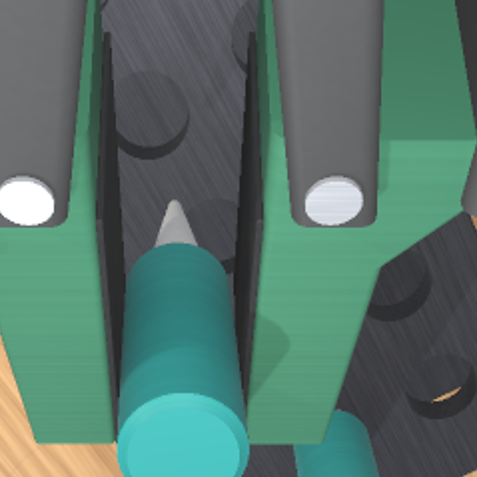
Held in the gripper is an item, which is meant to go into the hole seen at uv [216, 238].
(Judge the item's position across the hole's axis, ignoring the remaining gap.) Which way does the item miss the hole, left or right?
left

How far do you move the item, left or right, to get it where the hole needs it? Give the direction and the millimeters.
6.1 mm right

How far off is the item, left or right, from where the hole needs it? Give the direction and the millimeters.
6.1 mm left

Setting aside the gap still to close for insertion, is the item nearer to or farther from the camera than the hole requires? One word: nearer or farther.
nearer
